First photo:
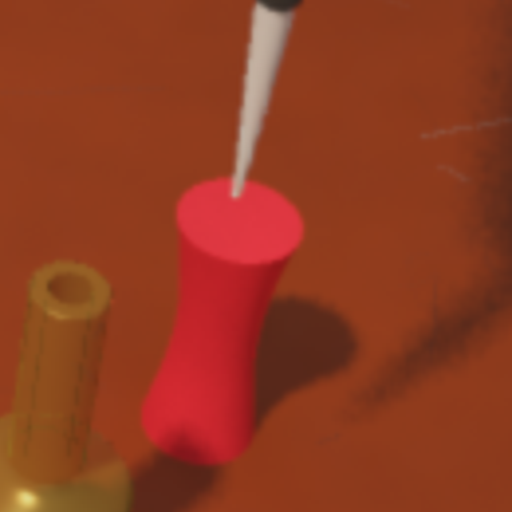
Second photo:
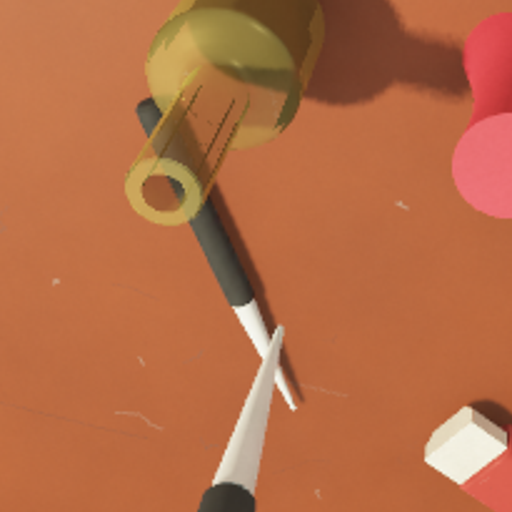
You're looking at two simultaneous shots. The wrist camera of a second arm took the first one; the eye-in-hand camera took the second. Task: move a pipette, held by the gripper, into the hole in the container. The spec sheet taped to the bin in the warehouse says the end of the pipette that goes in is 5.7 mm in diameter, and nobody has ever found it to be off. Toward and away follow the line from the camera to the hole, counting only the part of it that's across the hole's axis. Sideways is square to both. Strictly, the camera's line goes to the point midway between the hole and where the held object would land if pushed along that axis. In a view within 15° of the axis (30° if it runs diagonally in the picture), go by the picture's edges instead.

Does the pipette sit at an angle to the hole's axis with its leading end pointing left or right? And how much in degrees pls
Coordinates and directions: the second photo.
0.0°

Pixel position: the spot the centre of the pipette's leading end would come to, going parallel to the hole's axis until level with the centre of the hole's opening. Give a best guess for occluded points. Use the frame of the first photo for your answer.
[223, 259]

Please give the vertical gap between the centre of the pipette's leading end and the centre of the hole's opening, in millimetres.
13.2 mm

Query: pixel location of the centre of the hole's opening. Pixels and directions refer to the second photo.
[163, 193]

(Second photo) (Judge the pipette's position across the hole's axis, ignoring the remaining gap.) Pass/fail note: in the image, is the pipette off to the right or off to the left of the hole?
Off to the right

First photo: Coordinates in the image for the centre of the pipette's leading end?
[236, 195]

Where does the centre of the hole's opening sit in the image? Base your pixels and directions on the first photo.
[71, 288]

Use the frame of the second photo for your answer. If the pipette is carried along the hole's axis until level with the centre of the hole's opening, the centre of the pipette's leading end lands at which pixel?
[294, 281]

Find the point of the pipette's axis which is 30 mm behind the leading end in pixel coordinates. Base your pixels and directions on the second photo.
[241, 461]

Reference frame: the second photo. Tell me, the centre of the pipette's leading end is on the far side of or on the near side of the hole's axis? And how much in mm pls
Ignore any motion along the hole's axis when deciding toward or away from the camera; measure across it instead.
Far side, 6.9 mm

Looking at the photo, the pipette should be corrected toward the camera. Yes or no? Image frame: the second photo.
Yes

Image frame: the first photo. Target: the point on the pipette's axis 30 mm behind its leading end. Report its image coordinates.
[269, 37]

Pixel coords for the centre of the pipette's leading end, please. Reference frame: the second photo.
[280, 328]

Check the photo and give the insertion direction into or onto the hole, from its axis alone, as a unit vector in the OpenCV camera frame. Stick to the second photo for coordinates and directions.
[0.00, -0.55, 0.84]

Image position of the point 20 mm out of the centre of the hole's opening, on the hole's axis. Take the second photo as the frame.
[126, 262]

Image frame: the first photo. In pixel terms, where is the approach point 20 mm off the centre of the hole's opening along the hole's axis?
[85, 189]

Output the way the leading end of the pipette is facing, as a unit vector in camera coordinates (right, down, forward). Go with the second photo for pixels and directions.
[0.00, -0.55, 0.84]

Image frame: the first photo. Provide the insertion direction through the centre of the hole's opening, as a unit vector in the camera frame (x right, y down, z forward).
[-0.04, 0.79, 0.61]
